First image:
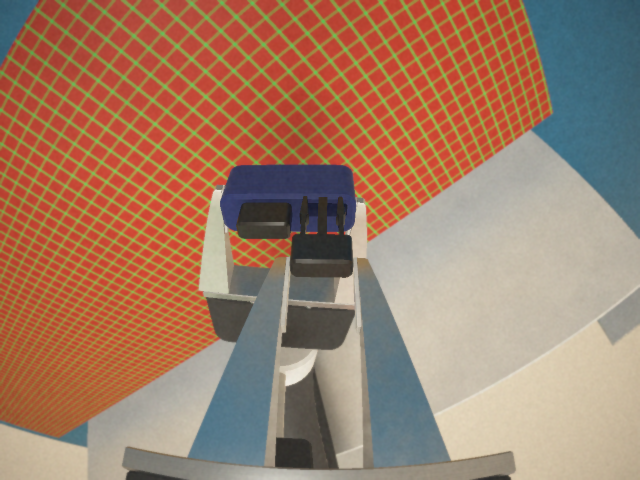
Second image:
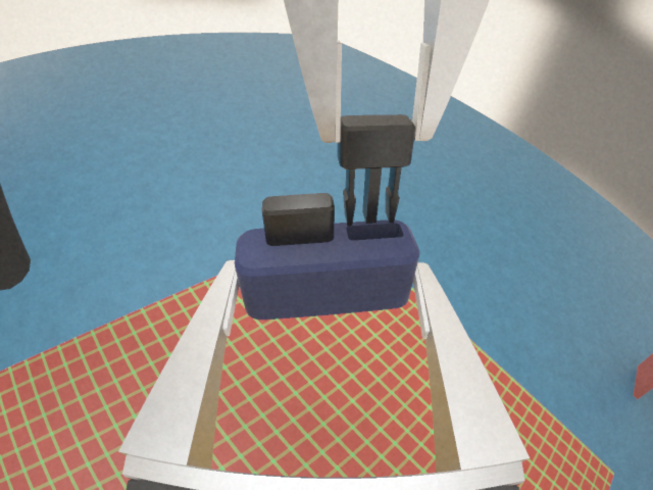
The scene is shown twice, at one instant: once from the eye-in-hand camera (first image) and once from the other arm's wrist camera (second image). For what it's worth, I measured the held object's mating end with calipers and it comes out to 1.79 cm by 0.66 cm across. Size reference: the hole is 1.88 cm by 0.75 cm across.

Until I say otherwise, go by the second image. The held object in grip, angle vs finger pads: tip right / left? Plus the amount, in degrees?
1° right
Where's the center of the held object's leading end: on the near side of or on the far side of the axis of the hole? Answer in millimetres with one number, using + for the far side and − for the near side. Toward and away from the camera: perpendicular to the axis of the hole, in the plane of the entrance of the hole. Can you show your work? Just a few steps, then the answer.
The second image: tip at (369, 218), hole at (374, 231)
The first image: tip at (322, 202), hole at (325, 209)
Let g be the gap along the axis, d the offset away from the second image's camera, and s the offset to the right in the second image
s ≈ -2.4 mm
In the second image it looks 4.3 mm out along the axis: 0.77 g + 0.64 d + 0.01 s = 4.3
In the first image it looks -3.1 mm out along the axis: 0.65 g - 0.73 d + 0.21 s = -3.1
Solving: g = 1.5 mm, d = 4.9 mm
Final answer: 4.9
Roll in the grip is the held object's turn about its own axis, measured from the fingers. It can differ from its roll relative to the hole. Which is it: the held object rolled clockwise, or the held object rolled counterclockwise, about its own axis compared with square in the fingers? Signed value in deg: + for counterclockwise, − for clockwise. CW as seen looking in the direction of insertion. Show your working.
Across its tip, its midline runs from (345, 219) to (392, 216)
Square in the fingers, that would run from (345, 219) to (392, 216)
So it's rolled about 0°
Final answer: 0
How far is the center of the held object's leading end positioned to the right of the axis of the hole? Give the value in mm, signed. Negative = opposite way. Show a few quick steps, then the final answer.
Tip at (369, 218), hole at (374, 231)
Gap along the axis ≈ 1.6 mm
Pushed straight in, it lands at (368, 221)
Its miss has a component of 7.1 px left
Scale that way ≈ 2.95 px/mm
Offset = 7.1 / 2.95 = 2.4 mm
Final answer: -2.4
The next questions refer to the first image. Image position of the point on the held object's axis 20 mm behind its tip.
(322, 236)
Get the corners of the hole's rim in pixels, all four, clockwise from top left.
(302, 203), (347, 203), (346, 216), (303, 216)
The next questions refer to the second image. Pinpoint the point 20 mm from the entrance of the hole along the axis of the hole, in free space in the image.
(380, 180)
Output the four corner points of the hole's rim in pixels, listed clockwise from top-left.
(345, 226), (399, 222), (404, 236), (348, 240)
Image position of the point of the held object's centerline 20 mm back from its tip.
(373, 168)
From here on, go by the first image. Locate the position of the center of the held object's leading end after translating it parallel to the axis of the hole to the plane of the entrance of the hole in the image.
(322, 200)
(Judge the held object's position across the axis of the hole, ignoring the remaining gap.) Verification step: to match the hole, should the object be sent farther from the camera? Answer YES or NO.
YES
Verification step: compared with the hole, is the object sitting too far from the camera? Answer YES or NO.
NO
